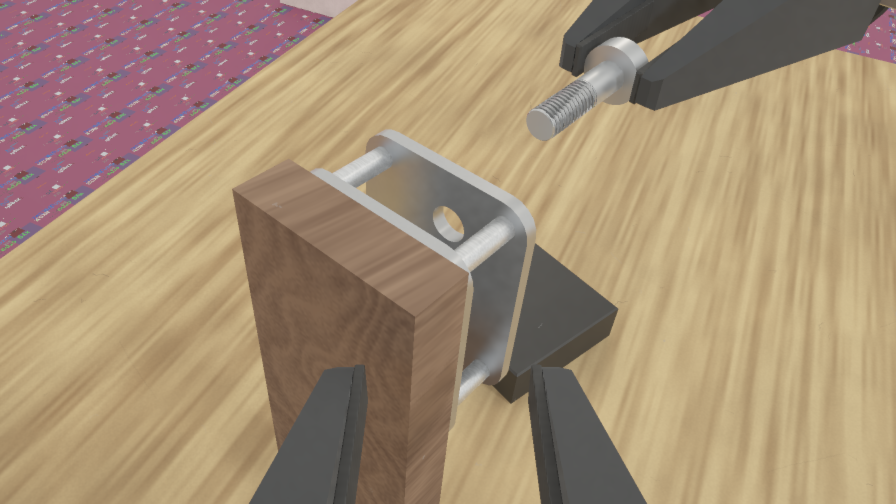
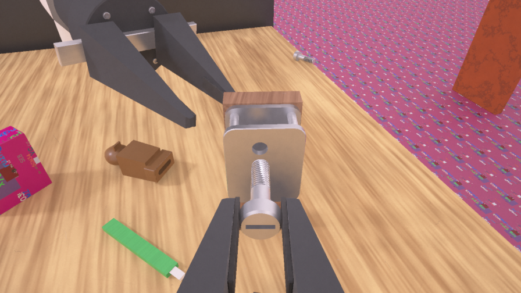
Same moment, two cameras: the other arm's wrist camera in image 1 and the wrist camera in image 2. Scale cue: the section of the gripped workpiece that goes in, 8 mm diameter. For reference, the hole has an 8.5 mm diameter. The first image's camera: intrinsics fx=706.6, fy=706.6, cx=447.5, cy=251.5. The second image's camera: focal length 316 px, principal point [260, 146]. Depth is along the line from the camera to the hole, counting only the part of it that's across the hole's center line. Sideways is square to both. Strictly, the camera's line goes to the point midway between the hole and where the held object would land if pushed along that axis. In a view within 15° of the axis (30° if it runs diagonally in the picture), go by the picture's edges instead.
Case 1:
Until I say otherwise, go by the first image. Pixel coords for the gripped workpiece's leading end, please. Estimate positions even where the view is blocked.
[539, 125]
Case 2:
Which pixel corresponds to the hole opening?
[458, 216]
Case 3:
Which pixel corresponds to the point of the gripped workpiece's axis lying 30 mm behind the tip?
[613, 73]
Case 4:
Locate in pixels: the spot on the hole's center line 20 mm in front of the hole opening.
[514, 175]
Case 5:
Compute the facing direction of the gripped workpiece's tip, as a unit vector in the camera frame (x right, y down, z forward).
[-0.67, 0.52, -0.53]
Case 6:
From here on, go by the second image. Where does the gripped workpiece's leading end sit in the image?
[260, 165]
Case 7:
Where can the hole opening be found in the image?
[259, 148]
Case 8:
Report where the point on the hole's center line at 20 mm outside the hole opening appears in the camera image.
[261, 174]
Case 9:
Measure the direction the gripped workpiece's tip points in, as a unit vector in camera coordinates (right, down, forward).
[0.00, -0.57, 0.82]
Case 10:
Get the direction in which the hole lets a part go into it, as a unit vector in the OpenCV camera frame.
[-0.04, -0.62, 0.78]
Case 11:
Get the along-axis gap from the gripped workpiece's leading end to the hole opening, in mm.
26 mm
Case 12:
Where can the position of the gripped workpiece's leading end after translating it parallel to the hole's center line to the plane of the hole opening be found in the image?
[258, 131]
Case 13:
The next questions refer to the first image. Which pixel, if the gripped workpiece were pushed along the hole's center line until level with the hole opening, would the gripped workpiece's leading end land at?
[465, 175]
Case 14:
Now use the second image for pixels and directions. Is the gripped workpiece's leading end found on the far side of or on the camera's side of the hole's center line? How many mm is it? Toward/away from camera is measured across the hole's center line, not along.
Camera's side, 11 mm
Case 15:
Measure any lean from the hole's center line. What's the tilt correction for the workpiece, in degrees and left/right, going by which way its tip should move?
2.0° left
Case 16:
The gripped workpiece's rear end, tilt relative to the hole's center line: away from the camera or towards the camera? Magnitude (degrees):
Towards, 3.8°
